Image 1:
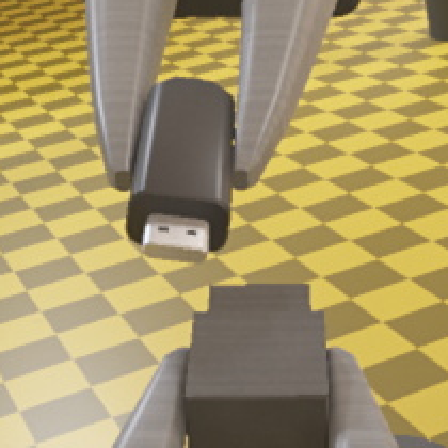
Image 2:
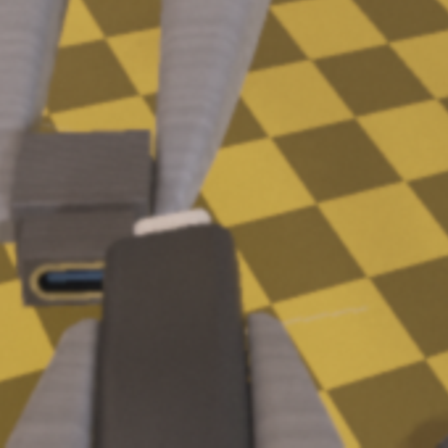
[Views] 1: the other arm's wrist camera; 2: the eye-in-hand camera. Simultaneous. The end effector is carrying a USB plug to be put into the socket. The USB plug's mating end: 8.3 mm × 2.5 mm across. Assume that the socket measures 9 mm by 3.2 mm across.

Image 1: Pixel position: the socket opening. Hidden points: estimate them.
[260, 305]
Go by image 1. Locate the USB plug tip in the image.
[174, 253]
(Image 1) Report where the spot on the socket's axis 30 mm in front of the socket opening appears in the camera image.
[262, 186]
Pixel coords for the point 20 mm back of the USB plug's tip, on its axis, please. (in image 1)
[183, 174]
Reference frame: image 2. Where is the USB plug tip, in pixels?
[171, 223]
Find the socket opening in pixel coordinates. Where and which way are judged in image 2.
[77, 281]
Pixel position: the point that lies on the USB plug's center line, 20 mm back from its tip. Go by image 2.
[173, 340]
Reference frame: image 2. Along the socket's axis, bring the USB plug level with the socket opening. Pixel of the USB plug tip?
[171, 219]
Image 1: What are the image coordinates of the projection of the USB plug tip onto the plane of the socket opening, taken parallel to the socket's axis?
[174, 256]
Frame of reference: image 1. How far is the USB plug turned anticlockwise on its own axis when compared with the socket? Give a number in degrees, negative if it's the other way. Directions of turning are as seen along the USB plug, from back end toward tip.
9
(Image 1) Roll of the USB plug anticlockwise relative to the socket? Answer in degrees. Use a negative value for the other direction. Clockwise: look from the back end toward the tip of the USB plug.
9
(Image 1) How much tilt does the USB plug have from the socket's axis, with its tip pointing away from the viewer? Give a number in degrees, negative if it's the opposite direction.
0
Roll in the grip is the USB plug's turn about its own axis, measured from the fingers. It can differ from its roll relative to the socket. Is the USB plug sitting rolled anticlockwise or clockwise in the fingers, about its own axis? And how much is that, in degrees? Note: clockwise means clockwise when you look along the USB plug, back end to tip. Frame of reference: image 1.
9° anticlockwise
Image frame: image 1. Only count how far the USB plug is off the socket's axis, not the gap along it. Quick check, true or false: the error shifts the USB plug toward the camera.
True
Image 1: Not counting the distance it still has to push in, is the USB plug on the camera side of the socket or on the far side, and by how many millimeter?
On the camera side, 6.4 mm.
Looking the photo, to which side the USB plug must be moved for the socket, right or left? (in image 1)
Right
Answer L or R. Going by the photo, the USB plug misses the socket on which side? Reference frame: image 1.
L
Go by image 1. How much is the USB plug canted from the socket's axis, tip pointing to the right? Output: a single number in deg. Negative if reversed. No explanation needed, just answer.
1
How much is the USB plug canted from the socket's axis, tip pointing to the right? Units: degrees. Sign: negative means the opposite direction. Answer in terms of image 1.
1
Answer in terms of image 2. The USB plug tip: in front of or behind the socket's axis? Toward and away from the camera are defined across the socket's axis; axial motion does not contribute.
In front
